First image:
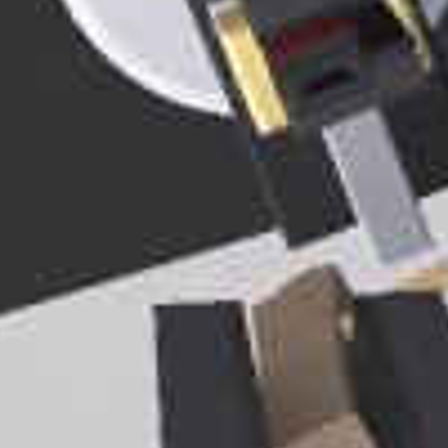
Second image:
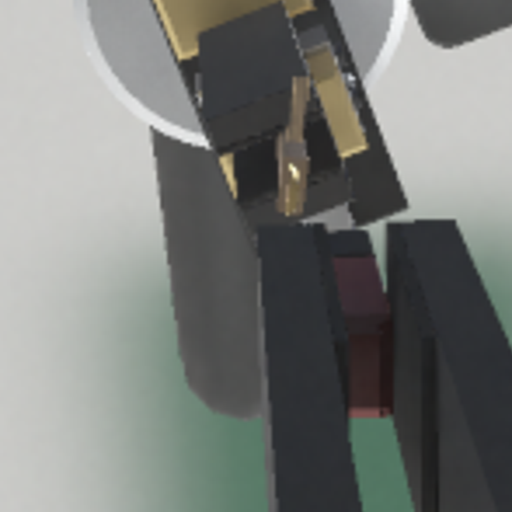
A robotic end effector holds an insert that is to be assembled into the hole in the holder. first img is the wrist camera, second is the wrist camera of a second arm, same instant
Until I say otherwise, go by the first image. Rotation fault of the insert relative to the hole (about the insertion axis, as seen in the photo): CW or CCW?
CCW

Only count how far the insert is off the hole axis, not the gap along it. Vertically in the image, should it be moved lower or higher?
Higher

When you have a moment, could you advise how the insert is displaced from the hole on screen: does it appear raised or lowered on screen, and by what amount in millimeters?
Lowered, 5.2 mm

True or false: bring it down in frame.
False

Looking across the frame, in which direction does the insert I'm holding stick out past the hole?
To the left.

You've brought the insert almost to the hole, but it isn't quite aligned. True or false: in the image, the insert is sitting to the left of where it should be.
True

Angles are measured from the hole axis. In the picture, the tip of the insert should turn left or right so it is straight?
left

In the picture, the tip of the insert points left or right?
right
